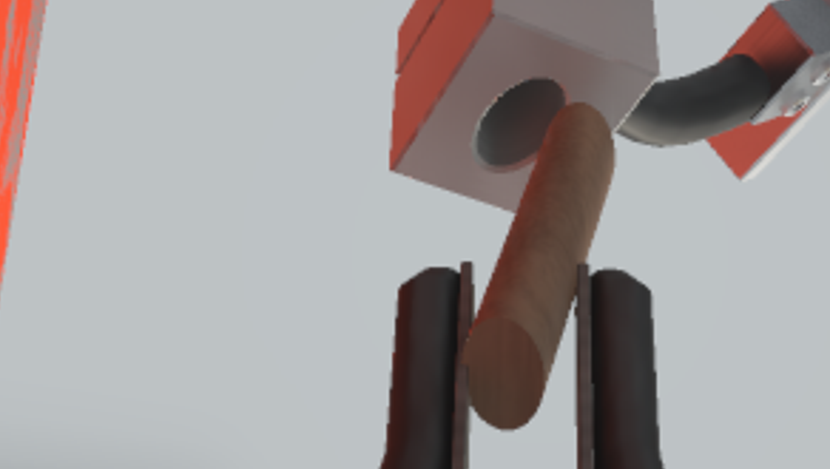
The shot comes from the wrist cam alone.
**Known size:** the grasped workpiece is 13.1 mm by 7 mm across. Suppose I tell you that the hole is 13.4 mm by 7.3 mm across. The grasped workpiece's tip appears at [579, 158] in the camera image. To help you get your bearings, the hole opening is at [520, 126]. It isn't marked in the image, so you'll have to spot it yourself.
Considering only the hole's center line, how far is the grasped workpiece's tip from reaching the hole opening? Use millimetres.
6.5 mm
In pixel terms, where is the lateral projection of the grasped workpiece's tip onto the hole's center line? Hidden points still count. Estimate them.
[520, 174]
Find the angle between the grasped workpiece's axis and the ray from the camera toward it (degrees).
39 deg
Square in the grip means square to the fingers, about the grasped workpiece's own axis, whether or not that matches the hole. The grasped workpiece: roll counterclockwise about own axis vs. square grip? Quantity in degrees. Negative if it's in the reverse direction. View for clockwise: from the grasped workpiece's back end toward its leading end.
-1
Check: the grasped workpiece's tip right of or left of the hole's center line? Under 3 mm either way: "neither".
right
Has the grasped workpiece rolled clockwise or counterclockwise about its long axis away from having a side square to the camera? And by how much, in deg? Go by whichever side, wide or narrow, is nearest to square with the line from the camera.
counterclockwise, 13 deg
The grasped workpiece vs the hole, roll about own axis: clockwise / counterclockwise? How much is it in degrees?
counterclockwise, 27 deg
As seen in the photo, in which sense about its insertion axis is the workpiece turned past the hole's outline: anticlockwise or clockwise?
anticlockwise
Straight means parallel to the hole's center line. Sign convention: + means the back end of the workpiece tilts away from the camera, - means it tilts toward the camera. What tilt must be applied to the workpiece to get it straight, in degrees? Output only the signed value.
+9
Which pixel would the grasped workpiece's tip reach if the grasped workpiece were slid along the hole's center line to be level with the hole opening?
[577, 110]
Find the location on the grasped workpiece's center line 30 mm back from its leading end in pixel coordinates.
[502, 375]
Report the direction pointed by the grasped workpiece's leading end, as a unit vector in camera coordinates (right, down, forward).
[0.23, -0.64, 0.74]
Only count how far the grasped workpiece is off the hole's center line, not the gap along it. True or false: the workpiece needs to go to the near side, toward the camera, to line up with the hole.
False
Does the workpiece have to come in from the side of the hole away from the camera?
No
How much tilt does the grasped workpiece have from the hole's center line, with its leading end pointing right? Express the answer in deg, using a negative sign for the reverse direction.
+14
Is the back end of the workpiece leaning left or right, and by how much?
Left, 14°
